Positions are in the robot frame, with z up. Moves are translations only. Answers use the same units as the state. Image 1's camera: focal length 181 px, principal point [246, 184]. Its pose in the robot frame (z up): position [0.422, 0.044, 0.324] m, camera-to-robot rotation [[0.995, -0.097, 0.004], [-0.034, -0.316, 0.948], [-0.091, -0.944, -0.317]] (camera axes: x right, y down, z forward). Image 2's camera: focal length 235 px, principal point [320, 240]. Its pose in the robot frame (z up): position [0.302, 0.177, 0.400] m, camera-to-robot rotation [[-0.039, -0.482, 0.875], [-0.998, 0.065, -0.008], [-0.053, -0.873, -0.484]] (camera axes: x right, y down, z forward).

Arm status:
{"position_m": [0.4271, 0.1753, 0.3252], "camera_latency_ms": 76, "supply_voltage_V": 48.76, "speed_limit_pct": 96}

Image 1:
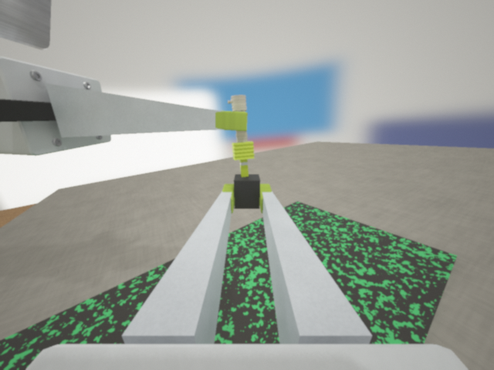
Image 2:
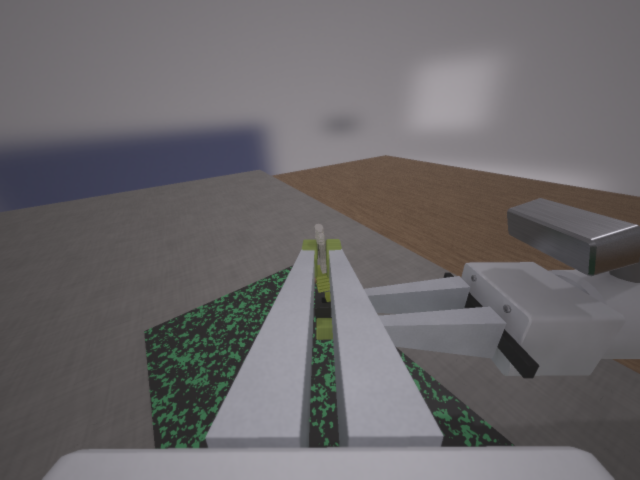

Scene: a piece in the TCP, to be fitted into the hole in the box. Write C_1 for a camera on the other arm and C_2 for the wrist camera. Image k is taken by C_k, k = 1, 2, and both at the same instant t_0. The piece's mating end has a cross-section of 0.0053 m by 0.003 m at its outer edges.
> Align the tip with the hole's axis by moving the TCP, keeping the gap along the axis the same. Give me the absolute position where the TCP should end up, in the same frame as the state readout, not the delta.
[0.4273, 0.1779, 0.3252]
